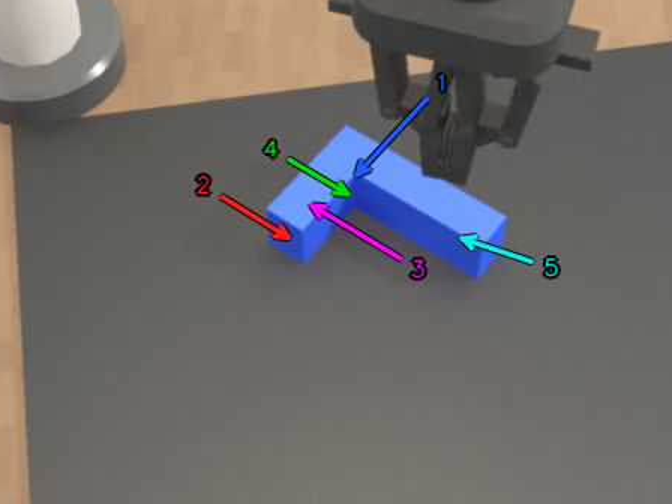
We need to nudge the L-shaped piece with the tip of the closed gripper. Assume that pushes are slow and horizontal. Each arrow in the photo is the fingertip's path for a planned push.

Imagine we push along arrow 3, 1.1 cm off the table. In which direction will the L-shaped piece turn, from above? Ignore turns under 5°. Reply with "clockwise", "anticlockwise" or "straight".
clockwise
